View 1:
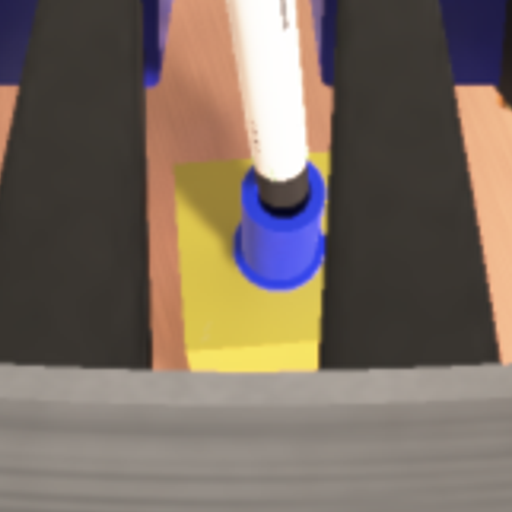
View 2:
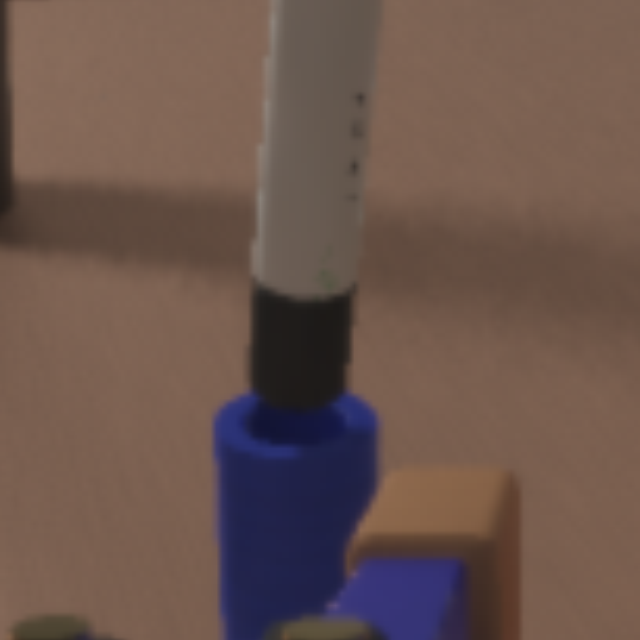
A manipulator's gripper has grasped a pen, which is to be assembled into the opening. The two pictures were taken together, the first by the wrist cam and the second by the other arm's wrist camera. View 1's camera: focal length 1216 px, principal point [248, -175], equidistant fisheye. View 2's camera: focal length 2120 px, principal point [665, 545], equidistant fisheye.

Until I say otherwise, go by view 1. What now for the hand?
Tilt the pen's upper end 5 degrees right and 6 degrees towards the camera, pivoting on its bottom. Then push it straight in.
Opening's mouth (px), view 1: [283, 192]
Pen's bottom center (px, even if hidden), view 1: [283, 186]
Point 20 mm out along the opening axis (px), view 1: [286, 157]
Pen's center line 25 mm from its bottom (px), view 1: [275, 126]
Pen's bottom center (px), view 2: [297, 390]
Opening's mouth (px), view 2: [296, 420]
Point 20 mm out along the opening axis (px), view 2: [294, 233]
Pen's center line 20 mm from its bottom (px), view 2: [310, 211]
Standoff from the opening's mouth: 3.4 mm
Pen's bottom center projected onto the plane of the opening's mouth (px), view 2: [297, 421]
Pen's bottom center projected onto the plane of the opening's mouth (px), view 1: [282, 191]
